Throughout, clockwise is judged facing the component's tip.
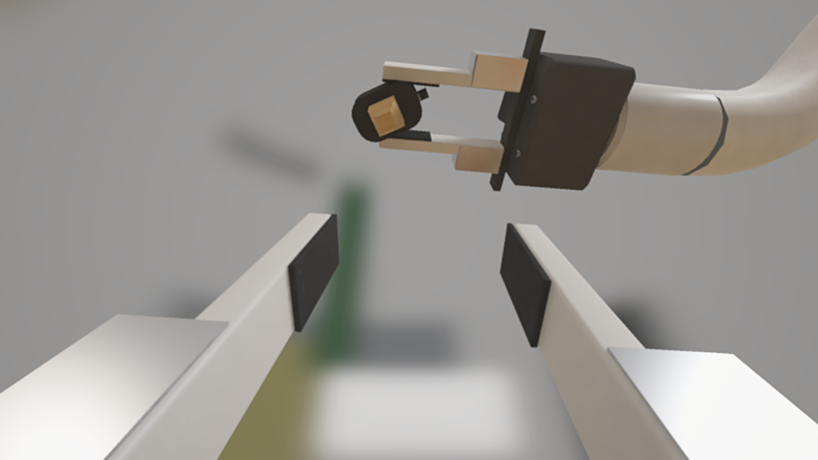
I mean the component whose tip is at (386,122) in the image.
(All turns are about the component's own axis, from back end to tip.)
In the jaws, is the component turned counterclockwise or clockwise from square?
Counterclockwise

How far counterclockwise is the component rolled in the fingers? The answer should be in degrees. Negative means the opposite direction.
28
